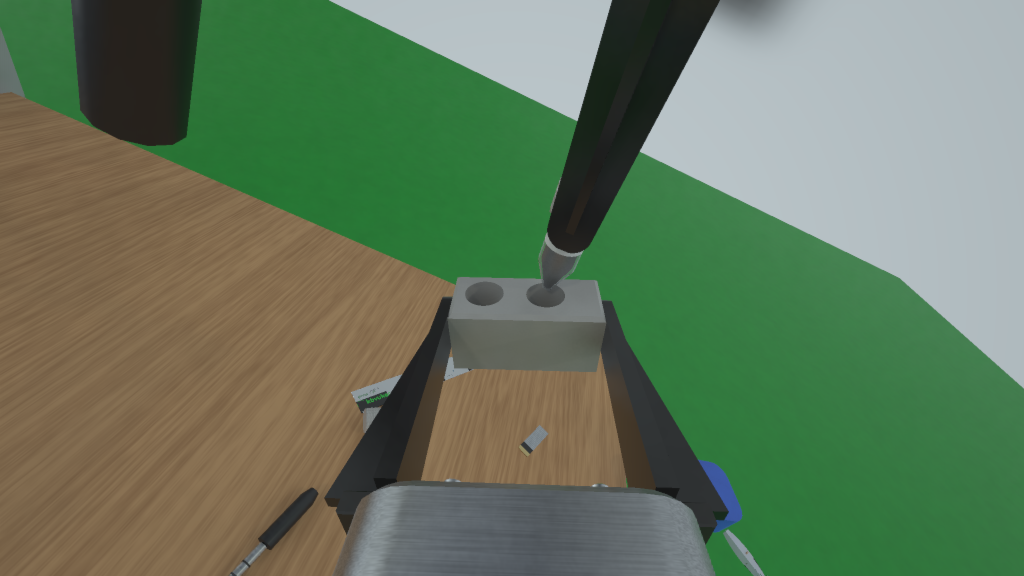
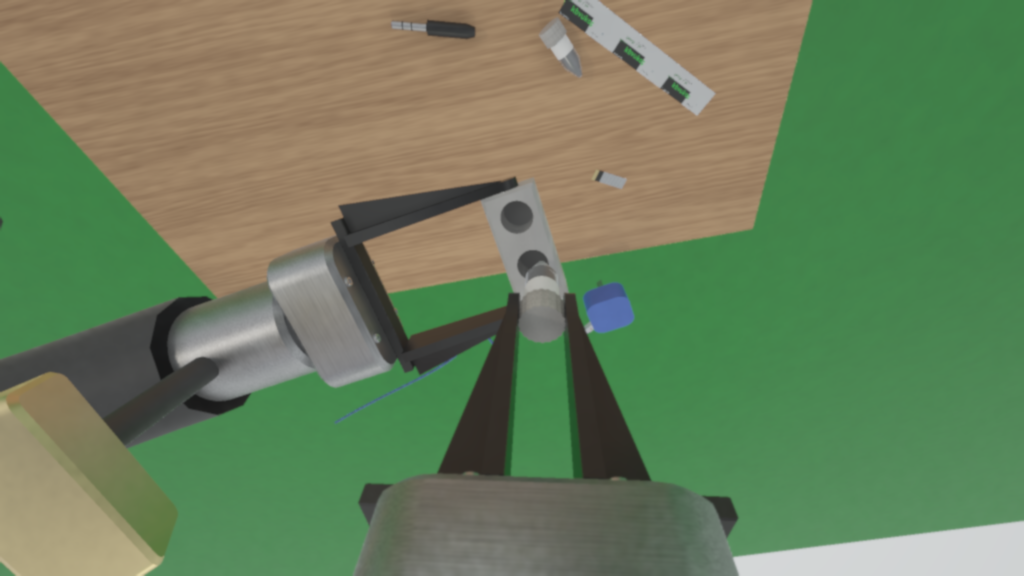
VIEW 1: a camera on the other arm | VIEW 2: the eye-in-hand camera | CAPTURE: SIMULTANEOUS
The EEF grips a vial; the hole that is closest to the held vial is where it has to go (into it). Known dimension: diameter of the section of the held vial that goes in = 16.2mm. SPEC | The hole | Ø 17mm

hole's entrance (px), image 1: (545, 294)
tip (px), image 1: (546, 287)
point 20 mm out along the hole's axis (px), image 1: (548, 256)
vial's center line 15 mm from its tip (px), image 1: (556, 261)
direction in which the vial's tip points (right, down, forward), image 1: [-0.23, 0.71, 0.66]
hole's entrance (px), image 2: (532, 265)
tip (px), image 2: (541, 264)
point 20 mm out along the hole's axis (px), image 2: (532, 277)
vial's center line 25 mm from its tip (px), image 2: (541, 290)
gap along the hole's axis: 0.6 mm
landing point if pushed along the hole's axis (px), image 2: (541, 263)
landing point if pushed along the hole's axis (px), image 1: (546, 288)

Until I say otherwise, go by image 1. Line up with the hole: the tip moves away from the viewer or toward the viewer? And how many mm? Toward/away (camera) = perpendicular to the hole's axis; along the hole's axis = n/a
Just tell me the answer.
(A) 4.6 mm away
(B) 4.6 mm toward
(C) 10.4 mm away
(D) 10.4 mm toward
B

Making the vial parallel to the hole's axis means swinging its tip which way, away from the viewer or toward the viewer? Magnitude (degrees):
4 degrees toward

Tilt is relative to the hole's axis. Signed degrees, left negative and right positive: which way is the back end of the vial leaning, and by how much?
+14°

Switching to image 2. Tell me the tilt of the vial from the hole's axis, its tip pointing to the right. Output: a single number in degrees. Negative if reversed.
1
